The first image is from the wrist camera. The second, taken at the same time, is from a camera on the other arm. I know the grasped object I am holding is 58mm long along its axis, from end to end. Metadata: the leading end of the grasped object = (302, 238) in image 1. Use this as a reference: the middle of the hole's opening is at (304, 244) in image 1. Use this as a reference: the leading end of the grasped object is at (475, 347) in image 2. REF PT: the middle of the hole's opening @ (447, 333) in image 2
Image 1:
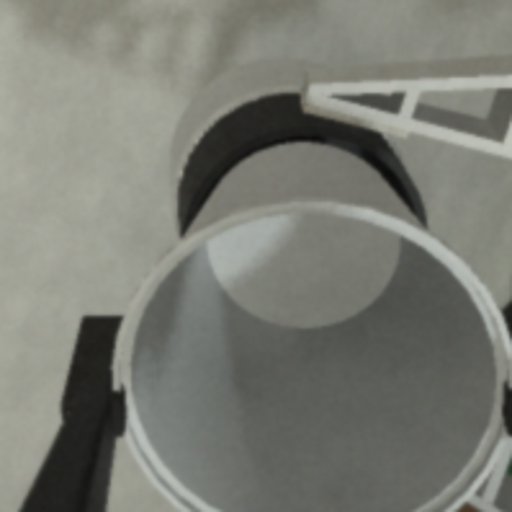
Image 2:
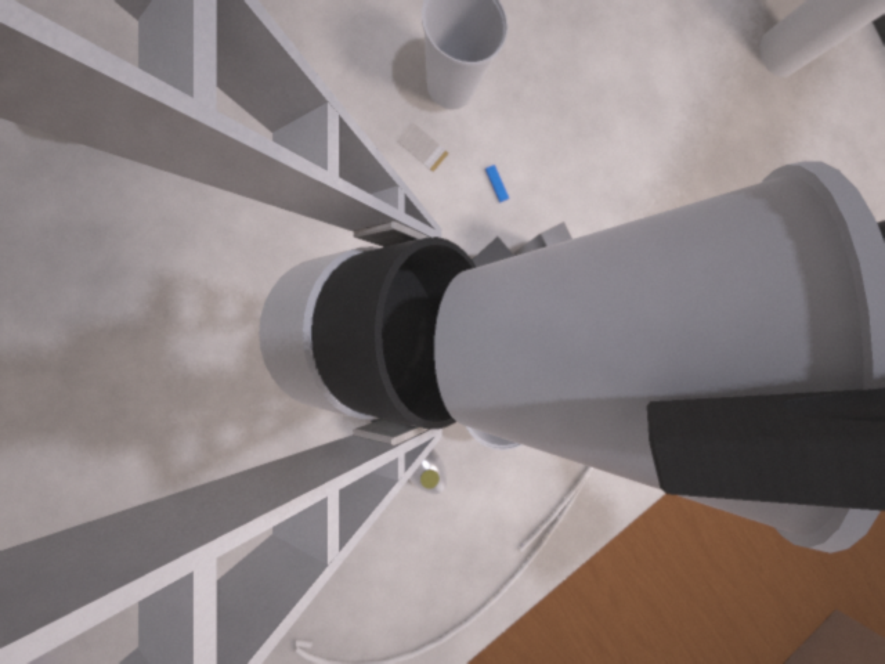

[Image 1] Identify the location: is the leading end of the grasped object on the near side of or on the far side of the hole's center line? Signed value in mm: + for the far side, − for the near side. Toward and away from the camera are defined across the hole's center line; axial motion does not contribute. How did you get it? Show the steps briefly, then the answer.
Image 1: leading end at (302, 238), hole at (304, 244)
Image 2: leading end at (475, 347), hole at (447, 333)
Let g be the gap along the axis, d the offset away from image 1's camera, and s the offset to the right in image 1
s ≈ -0.1 mm
In image 1 it looks -1.1 mm out along the axis: 0.42 g + 0.91 d = -1.1
In image 2 it looks 7.3 mm out along the axis: 0.8 g - 0.33 d - 0.5 s = 7.3
Solving: g = 7.2 mm, d = -4.5 mm
=> -4.5

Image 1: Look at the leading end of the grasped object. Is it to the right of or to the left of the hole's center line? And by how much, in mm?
0.1 mm left

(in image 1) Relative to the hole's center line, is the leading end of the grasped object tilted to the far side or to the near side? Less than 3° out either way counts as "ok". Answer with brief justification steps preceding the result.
If it were straight, the grasped object would be seen about 25° from end-on
It's seen about 23° from end-on
Its tail end leans 25 - 23 = 2° to the near side, so its leading end points to the far side
=> ok
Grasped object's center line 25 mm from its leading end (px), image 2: (577, 348)
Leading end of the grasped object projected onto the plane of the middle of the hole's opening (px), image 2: (452, 346)
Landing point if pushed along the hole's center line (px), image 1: (297, 224)

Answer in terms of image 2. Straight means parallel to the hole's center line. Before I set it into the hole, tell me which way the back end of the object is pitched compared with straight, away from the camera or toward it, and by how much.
Away from the camera by 7°

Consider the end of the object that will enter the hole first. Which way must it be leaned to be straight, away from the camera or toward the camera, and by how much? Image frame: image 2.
Away from the camera, 7°
